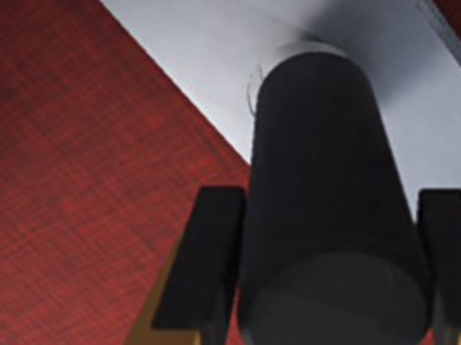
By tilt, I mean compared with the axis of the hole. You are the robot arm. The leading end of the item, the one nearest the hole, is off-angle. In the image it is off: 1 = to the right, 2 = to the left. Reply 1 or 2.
2

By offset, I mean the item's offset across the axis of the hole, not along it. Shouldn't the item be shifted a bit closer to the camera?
No

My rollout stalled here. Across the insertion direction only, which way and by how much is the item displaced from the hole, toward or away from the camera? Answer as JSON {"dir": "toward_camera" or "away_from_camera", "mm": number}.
{"dir": "toward_camera", "mm": 1}

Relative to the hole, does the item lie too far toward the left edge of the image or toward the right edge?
It lies too far toward the right edge.

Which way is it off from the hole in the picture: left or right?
Right

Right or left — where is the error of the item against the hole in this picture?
Right

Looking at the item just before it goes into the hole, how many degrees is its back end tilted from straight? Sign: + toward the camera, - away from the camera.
+2°
